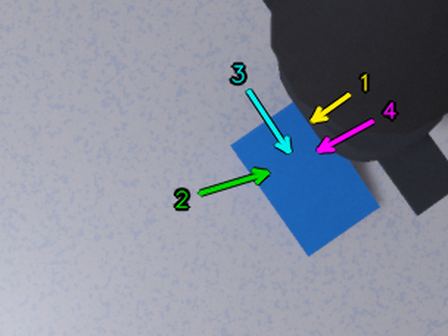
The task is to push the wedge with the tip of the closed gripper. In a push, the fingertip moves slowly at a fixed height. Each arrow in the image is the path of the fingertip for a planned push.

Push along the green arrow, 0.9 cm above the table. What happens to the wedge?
It slides along with almost no turn.

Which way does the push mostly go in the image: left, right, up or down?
right

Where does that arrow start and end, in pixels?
From [201, 193] to [266, 172]
